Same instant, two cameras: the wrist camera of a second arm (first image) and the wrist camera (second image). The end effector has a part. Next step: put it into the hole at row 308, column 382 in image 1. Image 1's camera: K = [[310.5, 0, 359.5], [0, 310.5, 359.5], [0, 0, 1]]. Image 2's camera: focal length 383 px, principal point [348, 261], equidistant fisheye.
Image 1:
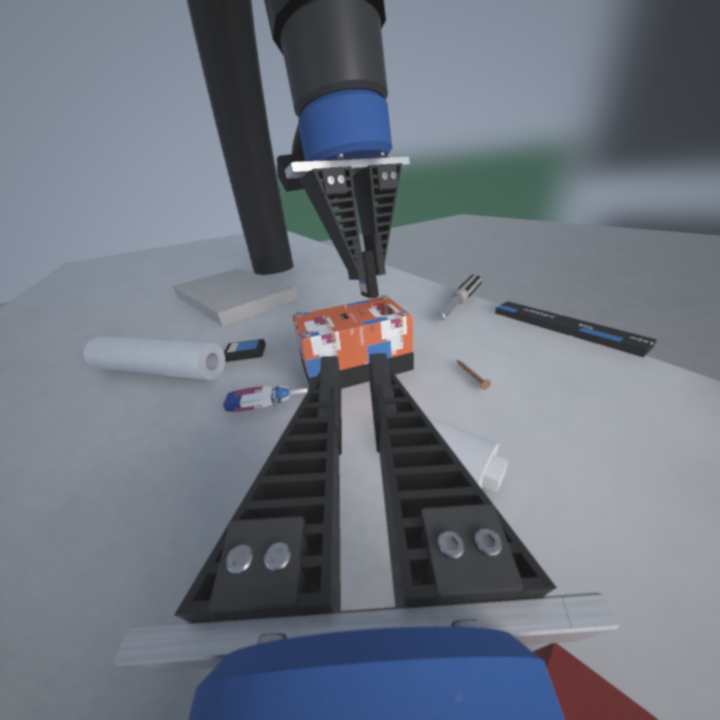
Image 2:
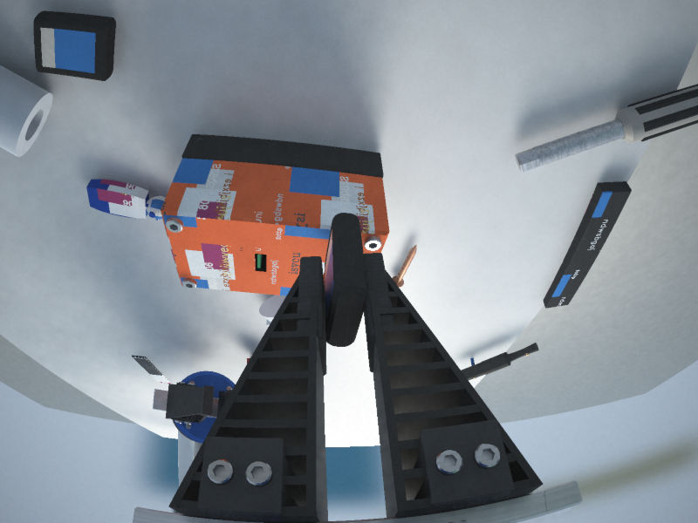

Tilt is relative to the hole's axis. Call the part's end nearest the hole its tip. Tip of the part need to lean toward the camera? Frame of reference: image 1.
No

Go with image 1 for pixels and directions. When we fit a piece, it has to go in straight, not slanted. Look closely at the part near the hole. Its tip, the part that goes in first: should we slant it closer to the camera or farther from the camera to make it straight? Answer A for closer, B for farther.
B

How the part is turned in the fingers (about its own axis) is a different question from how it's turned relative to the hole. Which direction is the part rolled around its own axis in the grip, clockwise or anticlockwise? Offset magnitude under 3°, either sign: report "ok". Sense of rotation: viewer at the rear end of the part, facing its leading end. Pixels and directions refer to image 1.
clockwise

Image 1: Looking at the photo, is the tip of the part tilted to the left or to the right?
To the right.

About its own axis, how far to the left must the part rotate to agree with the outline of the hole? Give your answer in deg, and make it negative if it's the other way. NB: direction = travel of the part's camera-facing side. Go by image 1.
0

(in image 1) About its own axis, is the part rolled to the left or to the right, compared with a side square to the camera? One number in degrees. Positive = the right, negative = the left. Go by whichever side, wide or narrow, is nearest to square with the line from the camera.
17

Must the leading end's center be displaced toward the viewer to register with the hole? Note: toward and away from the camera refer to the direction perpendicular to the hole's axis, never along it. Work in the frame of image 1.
yes

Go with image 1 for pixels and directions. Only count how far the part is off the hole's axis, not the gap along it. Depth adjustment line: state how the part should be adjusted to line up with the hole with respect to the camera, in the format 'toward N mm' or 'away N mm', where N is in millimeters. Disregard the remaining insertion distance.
toward 20.4 mm

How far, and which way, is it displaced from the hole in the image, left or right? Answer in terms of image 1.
10.1 mm left

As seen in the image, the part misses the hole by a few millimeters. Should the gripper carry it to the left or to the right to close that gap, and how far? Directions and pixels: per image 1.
To the right, 10.1 mm

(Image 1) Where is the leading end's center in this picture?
[369, 296]

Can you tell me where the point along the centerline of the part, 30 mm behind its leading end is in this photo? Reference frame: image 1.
[364, 261]

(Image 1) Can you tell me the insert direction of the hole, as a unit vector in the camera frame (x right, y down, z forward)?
[0.09, 0.85, 0.52]

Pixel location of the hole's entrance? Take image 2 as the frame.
[338, 269]

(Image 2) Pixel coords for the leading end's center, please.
[341, 242]

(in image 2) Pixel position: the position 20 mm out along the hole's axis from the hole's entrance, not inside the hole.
[339, 310]

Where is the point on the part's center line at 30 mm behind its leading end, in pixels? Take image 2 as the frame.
[344, 301]

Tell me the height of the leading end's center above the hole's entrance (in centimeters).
0.37 cm

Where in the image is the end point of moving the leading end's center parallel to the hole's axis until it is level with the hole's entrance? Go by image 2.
[340, 235]

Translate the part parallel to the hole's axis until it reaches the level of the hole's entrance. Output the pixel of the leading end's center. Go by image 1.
[370, 300]

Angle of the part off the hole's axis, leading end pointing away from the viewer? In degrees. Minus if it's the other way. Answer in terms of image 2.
12
